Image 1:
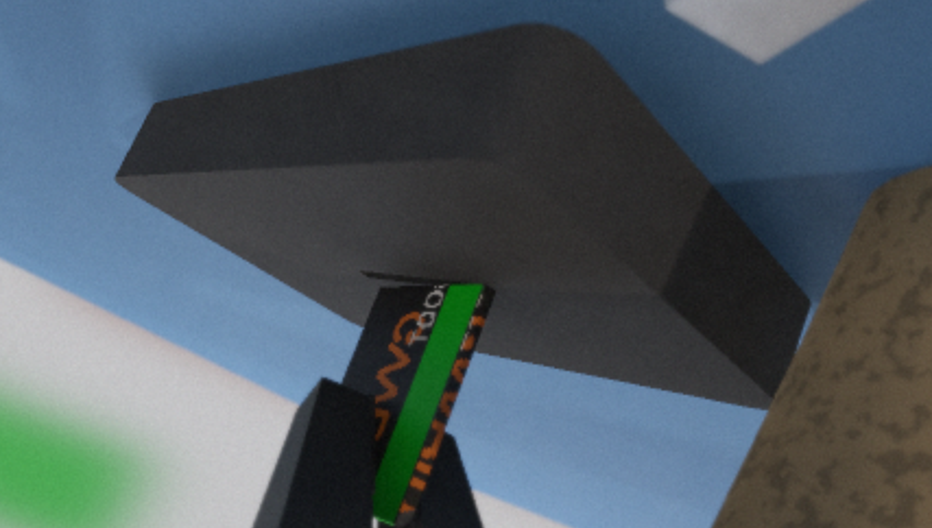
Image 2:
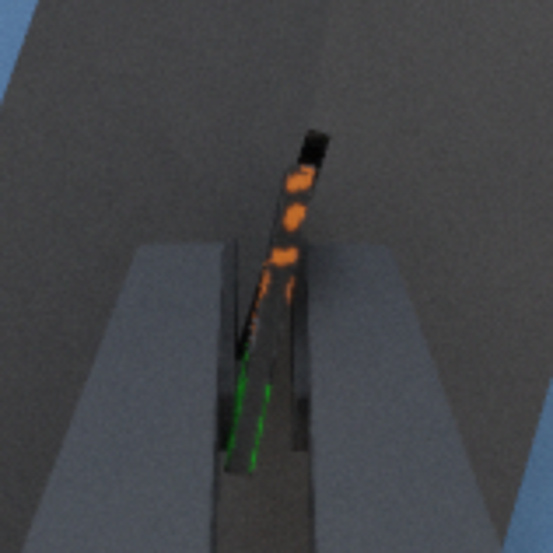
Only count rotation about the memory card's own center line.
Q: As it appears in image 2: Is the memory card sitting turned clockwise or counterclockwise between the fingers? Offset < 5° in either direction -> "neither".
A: Clockwise
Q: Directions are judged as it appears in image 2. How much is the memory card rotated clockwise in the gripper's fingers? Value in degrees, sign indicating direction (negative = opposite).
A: 12
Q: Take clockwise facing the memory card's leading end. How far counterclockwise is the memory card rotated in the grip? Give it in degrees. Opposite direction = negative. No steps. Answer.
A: 12
